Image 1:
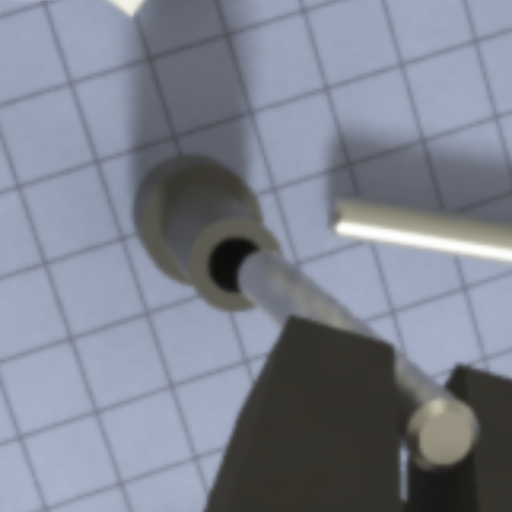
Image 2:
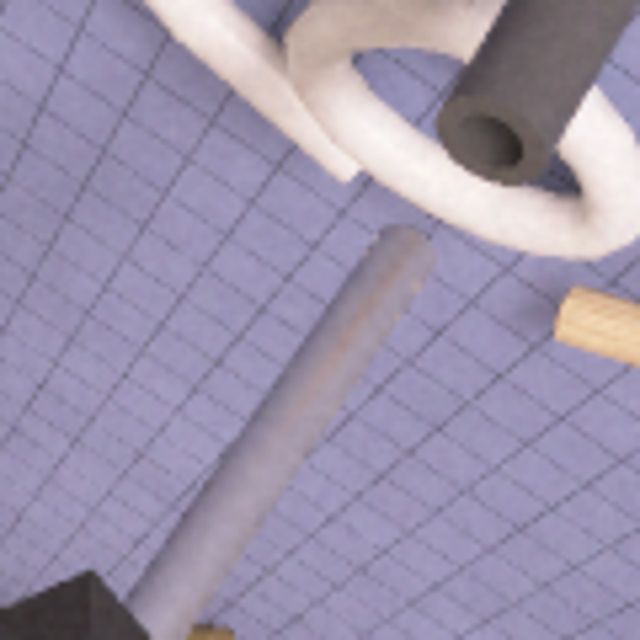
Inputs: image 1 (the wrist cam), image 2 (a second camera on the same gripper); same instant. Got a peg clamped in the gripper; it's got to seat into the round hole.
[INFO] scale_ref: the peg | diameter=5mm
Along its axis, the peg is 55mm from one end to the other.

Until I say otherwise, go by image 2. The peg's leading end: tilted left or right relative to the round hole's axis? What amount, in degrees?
right, 3 deg

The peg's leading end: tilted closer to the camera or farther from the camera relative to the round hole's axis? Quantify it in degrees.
farther, 3 deg

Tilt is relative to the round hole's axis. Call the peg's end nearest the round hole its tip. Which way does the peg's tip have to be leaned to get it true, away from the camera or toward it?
Toward

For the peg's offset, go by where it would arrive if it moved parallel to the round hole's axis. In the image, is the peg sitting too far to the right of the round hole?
No

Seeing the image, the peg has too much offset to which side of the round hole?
The left
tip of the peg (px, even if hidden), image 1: (264,276)
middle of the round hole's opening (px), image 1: (236,265)
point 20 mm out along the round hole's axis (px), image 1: (268,302)
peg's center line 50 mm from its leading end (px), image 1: (423,418)
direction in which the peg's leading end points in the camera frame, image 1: [-0.28, -0.25, 0.93]
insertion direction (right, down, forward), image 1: [-0.22, -0.23, 0.95]
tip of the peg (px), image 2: (411,243)
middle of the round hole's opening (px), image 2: (490,141)
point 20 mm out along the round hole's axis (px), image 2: (373,336)
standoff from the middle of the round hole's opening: 11.2 mm
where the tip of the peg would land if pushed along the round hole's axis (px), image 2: (475,136)
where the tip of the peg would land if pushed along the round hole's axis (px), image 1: (245,256)

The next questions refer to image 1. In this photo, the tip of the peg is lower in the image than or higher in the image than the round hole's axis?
higher

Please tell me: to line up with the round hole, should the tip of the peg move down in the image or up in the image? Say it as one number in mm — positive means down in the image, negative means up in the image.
0.8
